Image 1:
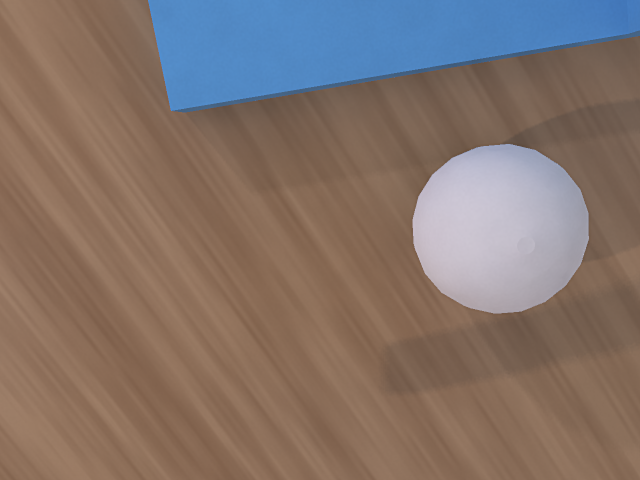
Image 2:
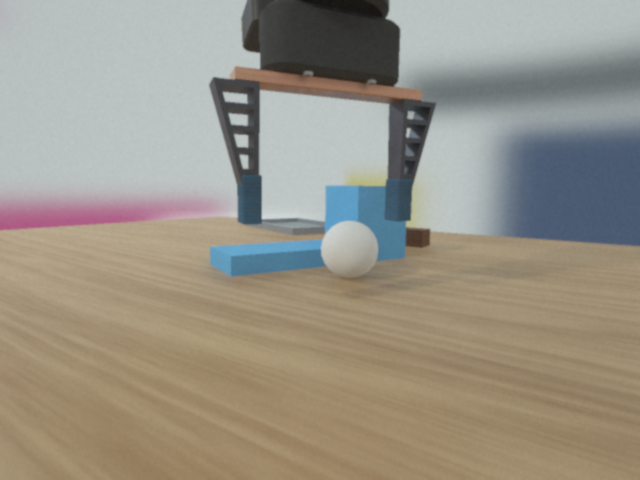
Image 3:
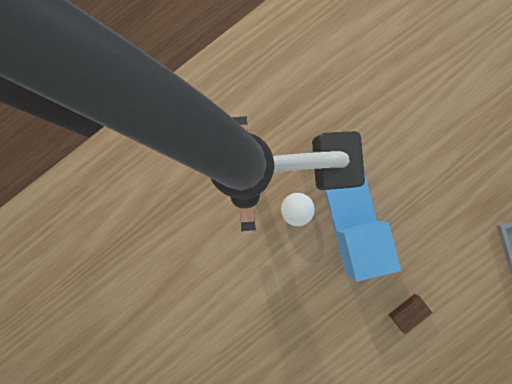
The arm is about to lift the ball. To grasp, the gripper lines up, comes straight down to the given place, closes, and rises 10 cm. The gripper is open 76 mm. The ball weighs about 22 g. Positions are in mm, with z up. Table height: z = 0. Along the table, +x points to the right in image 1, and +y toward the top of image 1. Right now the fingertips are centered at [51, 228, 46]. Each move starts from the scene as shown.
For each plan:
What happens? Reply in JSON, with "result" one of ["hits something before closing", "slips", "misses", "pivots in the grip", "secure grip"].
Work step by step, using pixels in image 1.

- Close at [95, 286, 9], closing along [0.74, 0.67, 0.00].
Open fingertips: [378, 324] and [600, 135]
Their height above the table: 9 mm
Way in: clear.
The fingers overlap it by 32 mm from their tips.
Width at the pads: 40 mm
Once gripped, the pads press on it head-on.
Weight: about 22 g
Center of mass: [497, 228], 3 mm horizontally from the middle of where it's gripped
The pads can hold that.
Answer: {"result": "secure grip"}

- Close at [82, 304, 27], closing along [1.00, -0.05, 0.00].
Open fingertips: [291, 159] and [619, 176]
Their height above the table: 27 mm
Way in: clear.
The fingers overlap it by 12 mm from their tips.
They meet a corner or a slope.
That's too steep for friction to hold.
Answer: {"result": "slips"}
